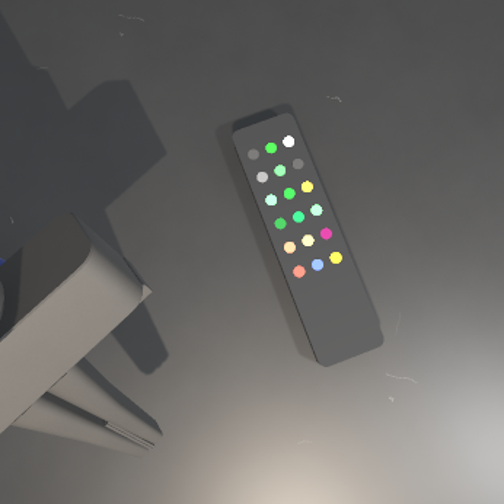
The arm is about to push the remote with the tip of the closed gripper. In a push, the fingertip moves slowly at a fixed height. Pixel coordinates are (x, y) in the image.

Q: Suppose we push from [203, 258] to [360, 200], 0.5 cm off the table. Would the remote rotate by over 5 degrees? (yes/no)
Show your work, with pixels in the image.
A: In the image, it goes mostly right.
The center of mass is at [304, 237].
The push's line passes above the center of mass.
Pushing right, above the center of mass, turns it clockwise.
Answer: yes
